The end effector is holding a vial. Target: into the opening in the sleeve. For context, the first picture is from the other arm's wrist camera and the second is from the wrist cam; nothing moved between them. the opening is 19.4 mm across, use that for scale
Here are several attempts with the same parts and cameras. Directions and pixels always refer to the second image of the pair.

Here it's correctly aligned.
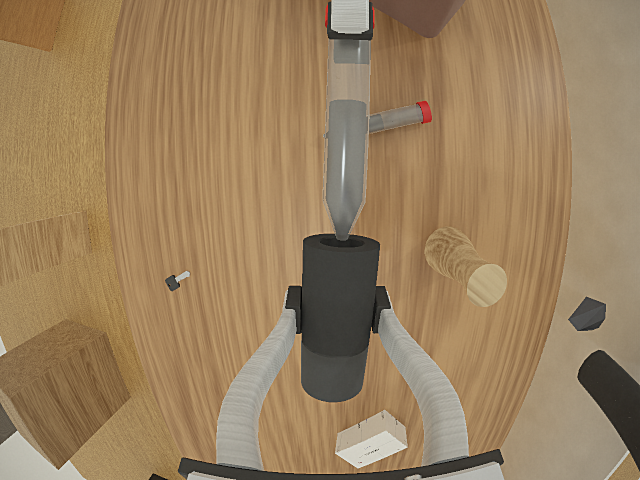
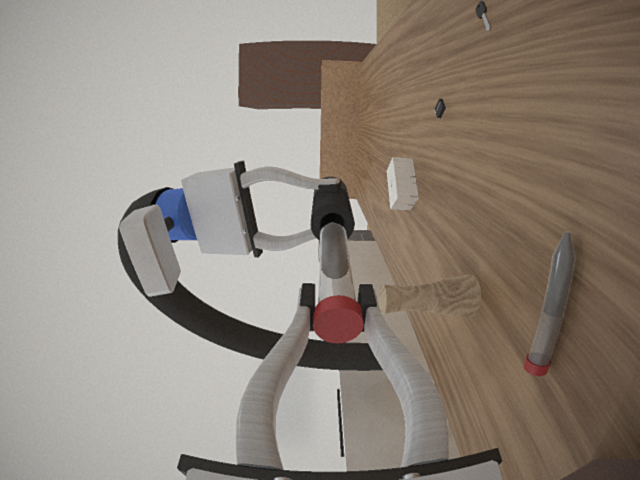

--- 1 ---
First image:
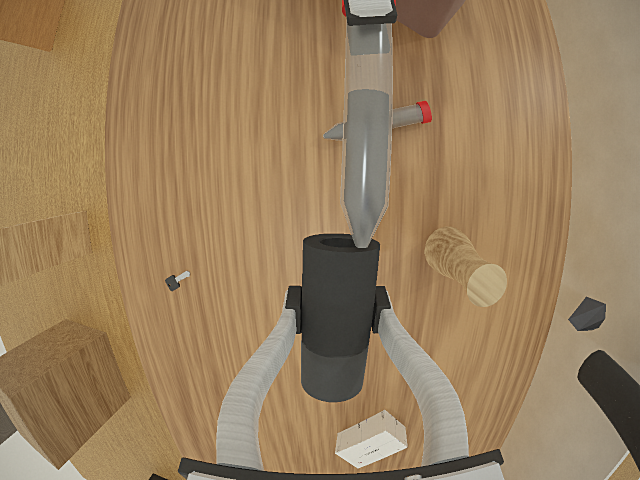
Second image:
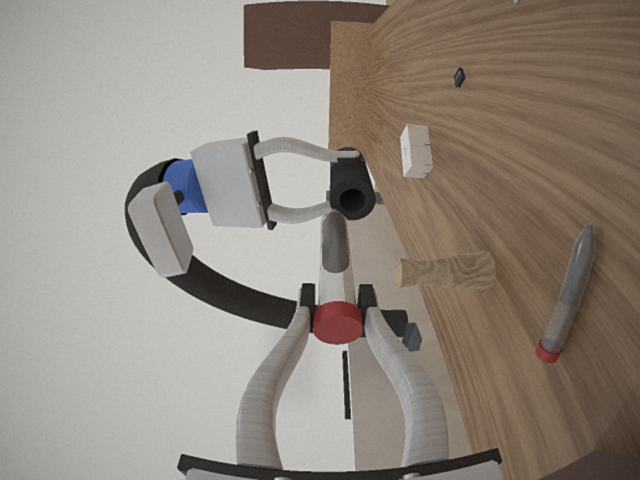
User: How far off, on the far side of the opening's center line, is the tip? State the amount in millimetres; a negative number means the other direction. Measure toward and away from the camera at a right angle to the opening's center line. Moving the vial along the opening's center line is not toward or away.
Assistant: +7

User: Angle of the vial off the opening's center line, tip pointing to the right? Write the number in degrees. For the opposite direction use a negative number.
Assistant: -1

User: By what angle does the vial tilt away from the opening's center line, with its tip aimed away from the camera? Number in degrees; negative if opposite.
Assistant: 0

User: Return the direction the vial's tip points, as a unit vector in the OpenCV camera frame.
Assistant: [0.02, -0.58, 0.82]

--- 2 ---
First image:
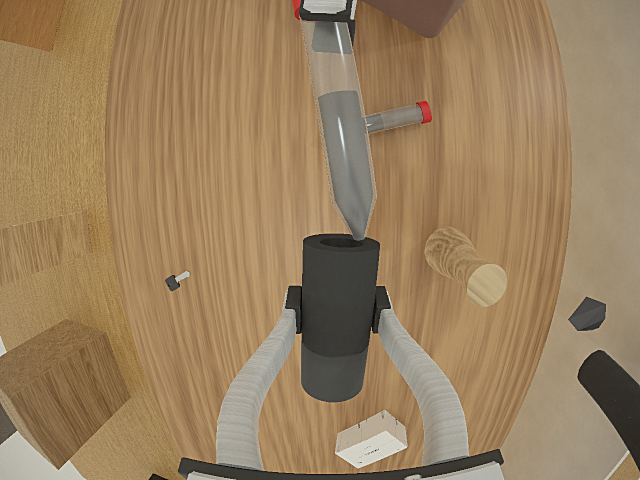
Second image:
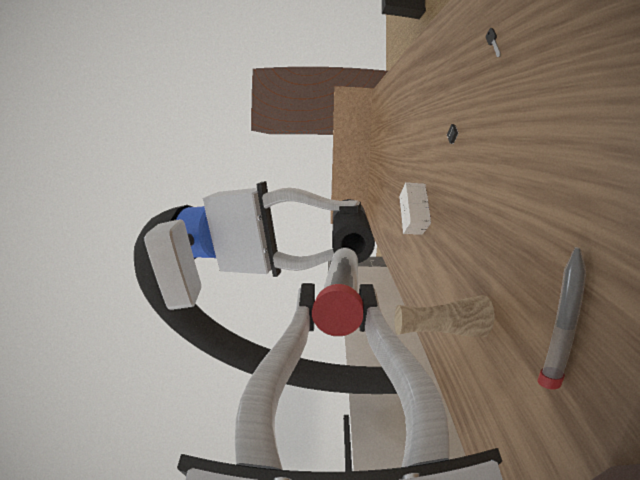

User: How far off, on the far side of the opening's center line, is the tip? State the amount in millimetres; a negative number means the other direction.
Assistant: +7

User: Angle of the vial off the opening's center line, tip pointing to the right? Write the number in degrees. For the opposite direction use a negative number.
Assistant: +2

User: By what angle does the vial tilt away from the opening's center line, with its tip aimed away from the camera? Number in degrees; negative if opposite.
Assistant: +12

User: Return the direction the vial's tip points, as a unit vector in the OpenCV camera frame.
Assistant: [0.12, -0.19, 0.97]
